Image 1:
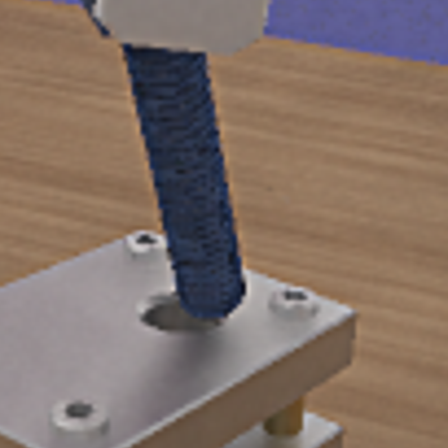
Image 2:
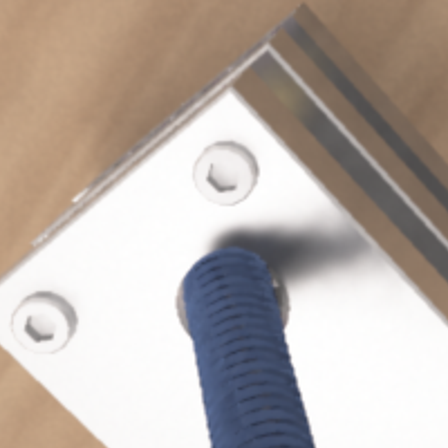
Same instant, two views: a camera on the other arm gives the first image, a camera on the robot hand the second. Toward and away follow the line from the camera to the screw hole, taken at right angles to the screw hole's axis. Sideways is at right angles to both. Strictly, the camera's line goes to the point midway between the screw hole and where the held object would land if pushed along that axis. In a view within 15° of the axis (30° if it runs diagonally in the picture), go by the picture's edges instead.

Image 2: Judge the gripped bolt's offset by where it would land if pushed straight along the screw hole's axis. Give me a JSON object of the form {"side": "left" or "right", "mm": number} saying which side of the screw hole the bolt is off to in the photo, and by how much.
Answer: {"side": "left", "mm": 1.6}
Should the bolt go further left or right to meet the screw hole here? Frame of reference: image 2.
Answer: right
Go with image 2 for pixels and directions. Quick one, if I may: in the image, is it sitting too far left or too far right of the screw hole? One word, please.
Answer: left
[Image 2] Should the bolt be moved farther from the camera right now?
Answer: Yes
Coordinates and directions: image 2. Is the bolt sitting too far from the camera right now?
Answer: No
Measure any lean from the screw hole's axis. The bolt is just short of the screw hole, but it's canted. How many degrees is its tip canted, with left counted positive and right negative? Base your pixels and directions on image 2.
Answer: +24°
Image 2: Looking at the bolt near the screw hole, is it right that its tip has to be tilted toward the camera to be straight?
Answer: No
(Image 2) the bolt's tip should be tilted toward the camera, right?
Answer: no
